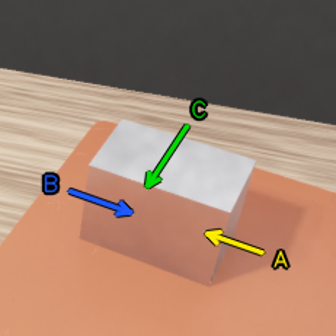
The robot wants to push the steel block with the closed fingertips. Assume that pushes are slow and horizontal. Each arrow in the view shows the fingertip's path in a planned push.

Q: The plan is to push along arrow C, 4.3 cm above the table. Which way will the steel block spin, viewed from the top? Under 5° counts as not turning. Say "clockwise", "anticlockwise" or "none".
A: anticlockwise
